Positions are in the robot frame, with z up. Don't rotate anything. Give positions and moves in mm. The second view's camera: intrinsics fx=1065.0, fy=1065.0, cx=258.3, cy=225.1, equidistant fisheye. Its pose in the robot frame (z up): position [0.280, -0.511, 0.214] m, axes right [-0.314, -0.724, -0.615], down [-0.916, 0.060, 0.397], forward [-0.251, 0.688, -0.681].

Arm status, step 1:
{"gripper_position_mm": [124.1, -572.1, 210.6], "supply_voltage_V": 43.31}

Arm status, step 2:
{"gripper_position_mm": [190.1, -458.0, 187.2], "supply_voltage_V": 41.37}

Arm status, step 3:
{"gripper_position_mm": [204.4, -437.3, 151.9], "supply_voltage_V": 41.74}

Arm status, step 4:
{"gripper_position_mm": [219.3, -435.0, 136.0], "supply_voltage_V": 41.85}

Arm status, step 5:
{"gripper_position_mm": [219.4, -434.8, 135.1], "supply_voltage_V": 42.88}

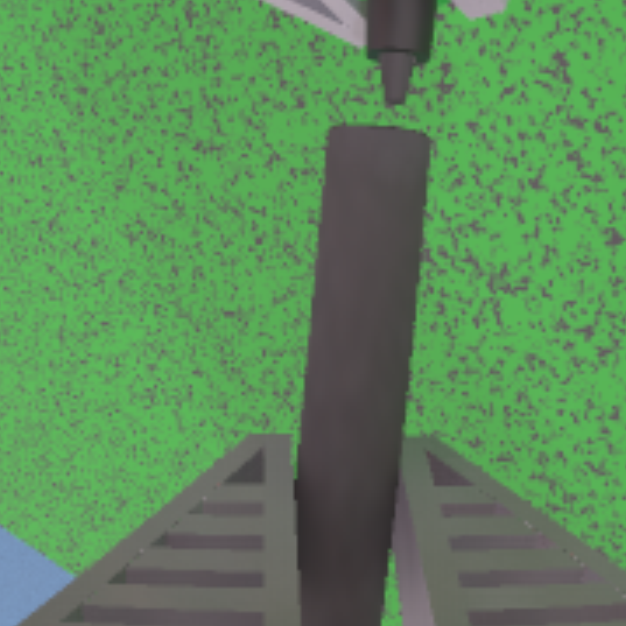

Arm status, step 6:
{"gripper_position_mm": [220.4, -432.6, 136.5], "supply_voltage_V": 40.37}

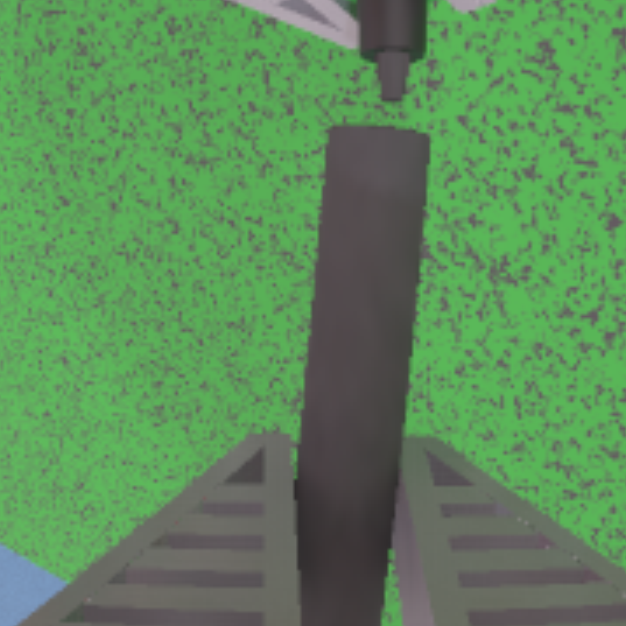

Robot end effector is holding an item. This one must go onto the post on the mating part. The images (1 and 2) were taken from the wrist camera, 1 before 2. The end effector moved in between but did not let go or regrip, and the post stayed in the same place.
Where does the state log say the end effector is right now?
[220.4, -432.6, 136.5]

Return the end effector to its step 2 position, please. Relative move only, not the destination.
[-30.3, -25.4, 50.7]
